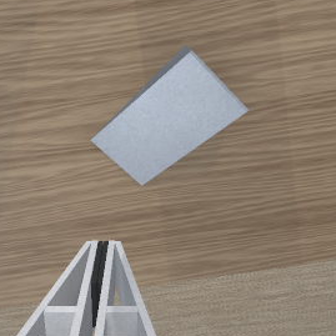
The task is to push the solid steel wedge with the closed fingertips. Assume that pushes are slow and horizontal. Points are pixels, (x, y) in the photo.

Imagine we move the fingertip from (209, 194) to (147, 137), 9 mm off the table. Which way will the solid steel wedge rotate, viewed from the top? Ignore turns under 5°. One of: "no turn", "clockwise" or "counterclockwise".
clockwise
